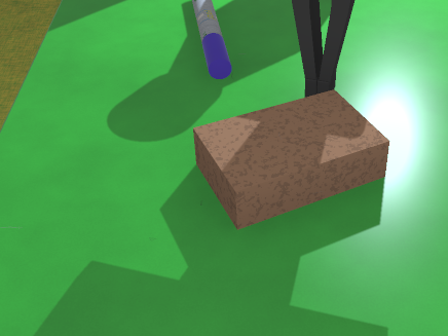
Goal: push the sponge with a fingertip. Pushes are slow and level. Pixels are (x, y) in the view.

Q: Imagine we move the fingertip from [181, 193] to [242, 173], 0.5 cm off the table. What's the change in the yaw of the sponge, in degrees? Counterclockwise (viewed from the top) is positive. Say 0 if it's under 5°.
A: 0
